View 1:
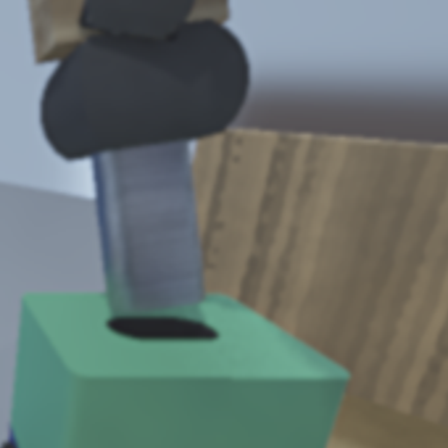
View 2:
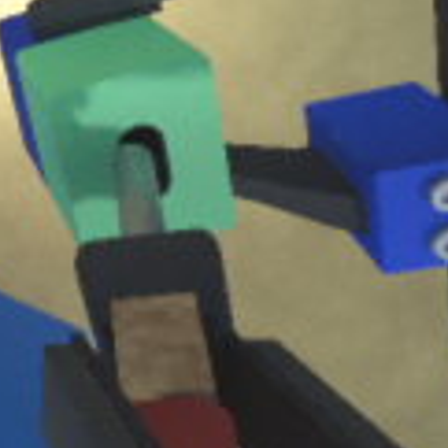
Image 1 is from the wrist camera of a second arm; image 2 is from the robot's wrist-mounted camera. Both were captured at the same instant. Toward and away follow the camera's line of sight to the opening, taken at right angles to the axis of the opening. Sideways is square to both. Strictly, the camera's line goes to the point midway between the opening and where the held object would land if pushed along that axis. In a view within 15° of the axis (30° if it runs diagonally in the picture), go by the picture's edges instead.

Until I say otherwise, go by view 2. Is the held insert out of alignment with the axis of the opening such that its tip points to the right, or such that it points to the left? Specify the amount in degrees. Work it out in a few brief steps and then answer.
Tip at [134, 174]
30 mm back along its center line: [169, 380]
If it were straight, that would be at [258, 331]
The difference has a component of 102.0 px to the left
At about 11.33 px/mm, that's 102.0 / 11.33 = 9.0 mm
Its tail end leans asin(9.0 / 30) = 17° that way, so its tip points to the right
Answer: 17° right

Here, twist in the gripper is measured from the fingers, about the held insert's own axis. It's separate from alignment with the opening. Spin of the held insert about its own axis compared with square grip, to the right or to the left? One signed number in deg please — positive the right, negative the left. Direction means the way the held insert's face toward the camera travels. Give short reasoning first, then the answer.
Across its tip, its midline runs from [115, 177] to [153, 171]
Square in the fingers, that would run from [115, 172] to [153, 176]
So it's rolled about 20° to the left
Answer: -20

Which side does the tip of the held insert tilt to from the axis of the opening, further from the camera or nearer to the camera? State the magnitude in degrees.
1° nearer
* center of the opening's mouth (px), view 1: [161, 328]
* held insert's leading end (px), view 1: [156, 305]
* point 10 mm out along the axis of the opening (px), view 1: [178, 237]
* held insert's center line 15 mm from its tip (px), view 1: [140, 166]
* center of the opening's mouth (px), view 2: [144, 164]
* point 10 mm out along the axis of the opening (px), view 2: [177, 203]
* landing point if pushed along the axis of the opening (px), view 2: [129, 167]
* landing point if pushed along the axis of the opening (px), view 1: [153, 320]
